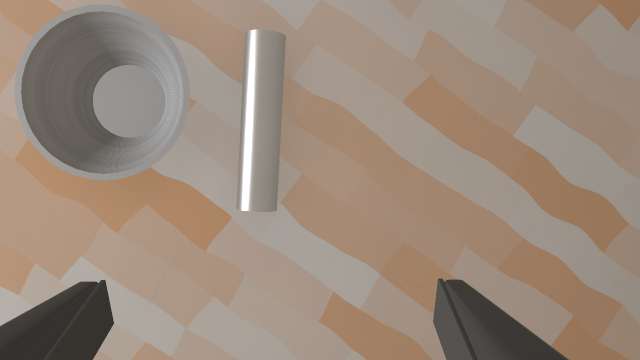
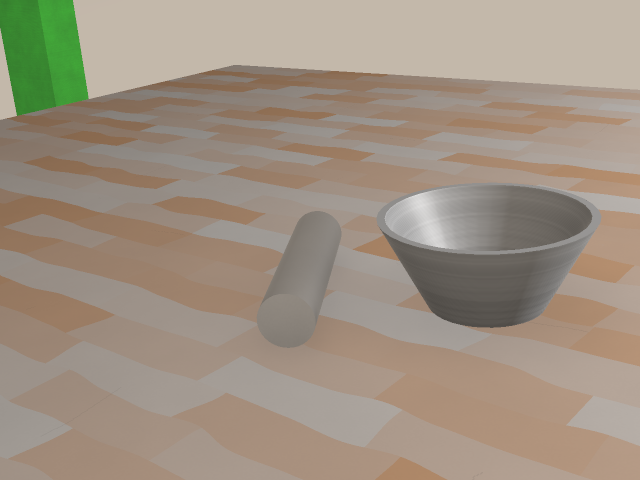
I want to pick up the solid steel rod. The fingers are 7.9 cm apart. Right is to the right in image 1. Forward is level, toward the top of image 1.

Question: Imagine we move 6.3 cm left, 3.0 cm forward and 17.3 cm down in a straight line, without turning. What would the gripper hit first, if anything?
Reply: The bowl
